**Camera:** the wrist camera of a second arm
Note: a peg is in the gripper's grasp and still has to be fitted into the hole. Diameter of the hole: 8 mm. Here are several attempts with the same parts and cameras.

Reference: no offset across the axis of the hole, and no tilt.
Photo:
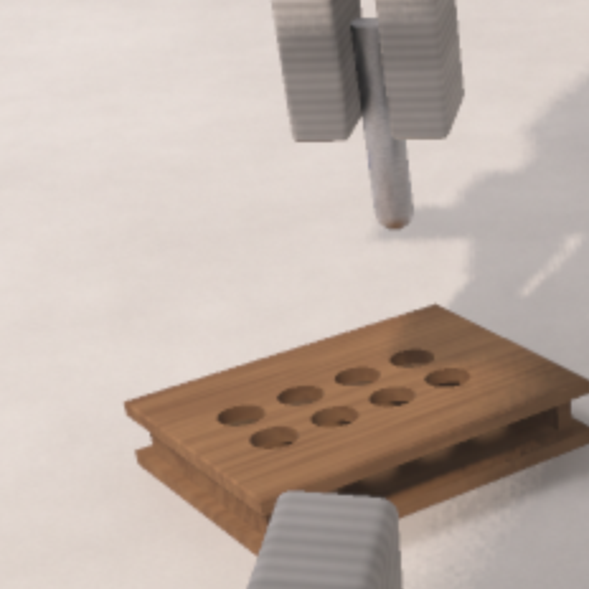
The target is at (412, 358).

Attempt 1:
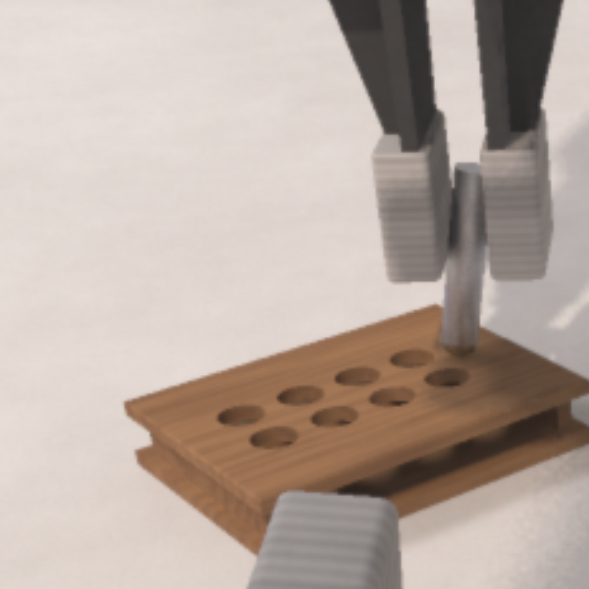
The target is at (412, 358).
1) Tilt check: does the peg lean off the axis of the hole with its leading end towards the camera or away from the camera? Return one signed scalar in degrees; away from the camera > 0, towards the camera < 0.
-1.2
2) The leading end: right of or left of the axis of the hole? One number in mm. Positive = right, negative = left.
+8.1
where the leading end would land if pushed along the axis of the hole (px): (458, 356)

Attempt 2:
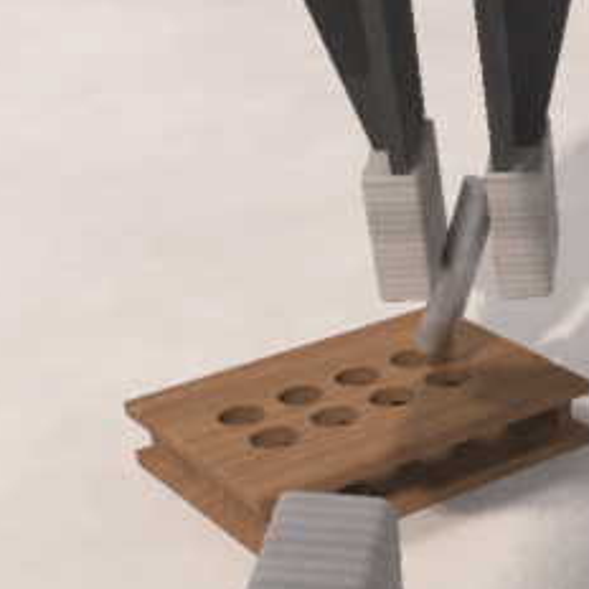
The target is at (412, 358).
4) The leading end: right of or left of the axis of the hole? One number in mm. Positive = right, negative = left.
+3.0
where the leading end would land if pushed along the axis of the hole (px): (429, 363)

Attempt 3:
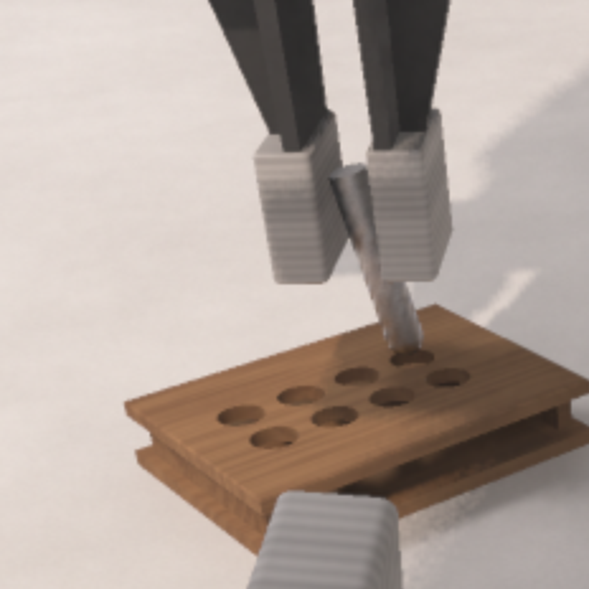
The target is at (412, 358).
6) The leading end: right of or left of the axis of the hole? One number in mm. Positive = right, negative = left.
-0.2
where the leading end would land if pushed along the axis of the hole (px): (411, 362)

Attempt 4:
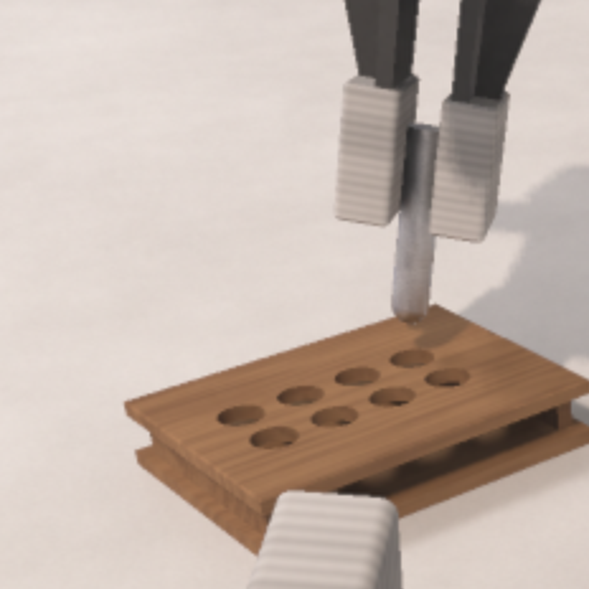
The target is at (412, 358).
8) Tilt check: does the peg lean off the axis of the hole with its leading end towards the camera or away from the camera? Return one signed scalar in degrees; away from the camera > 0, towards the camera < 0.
-6.3
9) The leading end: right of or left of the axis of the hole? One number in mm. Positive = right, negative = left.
+0.1
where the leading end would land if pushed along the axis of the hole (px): (412, 358)

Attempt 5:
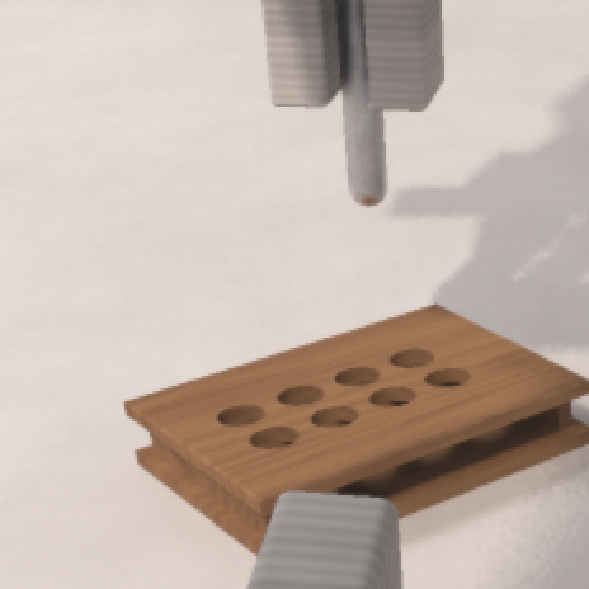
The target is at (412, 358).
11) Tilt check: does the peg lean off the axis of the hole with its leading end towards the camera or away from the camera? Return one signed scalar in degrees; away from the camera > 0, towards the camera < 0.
-3.2
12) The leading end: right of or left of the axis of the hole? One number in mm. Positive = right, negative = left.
-4.0
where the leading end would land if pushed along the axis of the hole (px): (388, 349)
